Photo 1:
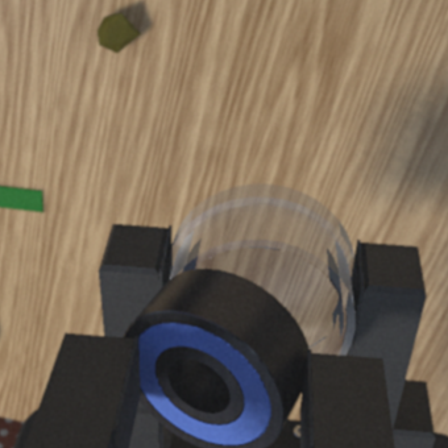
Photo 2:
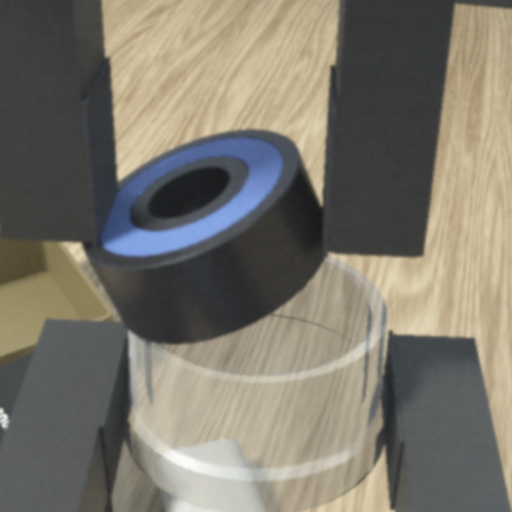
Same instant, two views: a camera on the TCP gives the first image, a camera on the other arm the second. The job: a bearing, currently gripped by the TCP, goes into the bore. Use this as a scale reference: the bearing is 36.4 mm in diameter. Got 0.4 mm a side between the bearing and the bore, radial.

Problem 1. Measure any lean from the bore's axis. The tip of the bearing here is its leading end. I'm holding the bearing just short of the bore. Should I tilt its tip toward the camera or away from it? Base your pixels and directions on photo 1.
Away from the camera.
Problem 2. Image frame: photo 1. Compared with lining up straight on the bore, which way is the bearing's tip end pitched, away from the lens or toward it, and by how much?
Toward the lens, 6.8°
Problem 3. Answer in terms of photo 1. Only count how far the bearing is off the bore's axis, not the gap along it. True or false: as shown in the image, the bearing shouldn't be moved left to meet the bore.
True
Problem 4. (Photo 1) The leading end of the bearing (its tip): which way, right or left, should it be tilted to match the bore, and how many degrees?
Left, 21.2°
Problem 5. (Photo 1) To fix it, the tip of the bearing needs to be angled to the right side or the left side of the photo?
It needs to be angled to the left side.
